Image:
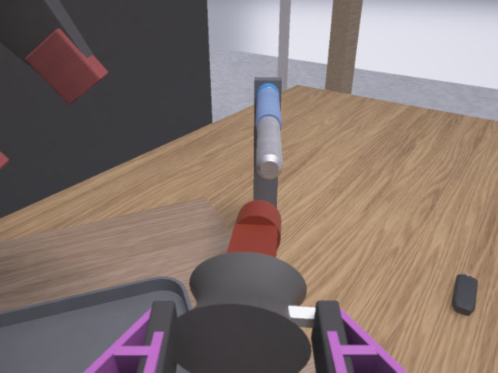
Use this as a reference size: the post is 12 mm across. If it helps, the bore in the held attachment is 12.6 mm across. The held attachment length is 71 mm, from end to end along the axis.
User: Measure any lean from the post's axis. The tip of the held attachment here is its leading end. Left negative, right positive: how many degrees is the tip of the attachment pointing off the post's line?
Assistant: 3°
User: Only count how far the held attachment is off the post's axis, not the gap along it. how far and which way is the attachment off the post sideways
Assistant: 4 mm left
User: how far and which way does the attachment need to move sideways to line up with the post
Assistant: 4 mm right
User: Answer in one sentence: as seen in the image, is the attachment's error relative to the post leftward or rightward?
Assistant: Its error is leftward.
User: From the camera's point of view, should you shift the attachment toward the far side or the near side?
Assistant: The near side
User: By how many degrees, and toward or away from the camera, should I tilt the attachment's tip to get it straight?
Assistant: 11 degrees, toward the camera.
